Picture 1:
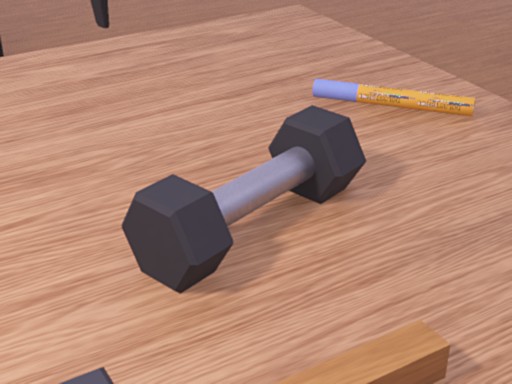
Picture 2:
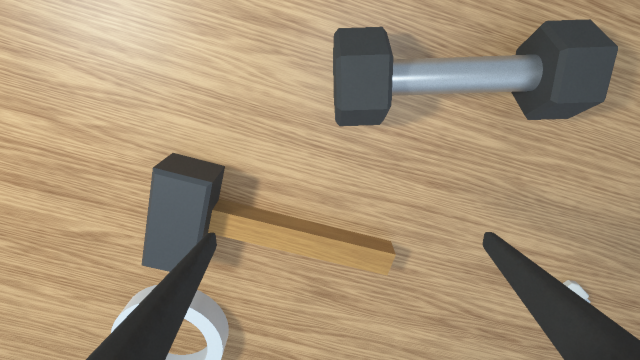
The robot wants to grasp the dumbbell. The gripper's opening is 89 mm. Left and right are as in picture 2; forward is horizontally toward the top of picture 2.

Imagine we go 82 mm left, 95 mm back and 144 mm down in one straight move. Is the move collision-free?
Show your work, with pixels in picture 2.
Path of the gripper's tip: (349, 239) to (230, 250)
Height above the table: 177 mm to 33 mm
After 178 mm, a finger hits the mallet at (173, 247).
Answer: No.
